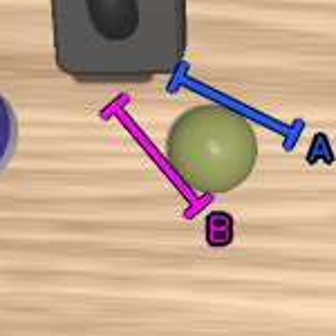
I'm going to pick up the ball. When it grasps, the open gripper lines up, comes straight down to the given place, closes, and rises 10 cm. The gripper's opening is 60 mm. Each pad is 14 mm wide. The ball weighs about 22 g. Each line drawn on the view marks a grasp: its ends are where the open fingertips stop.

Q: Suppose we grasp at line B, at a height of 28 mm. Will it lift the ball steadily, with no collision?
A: No
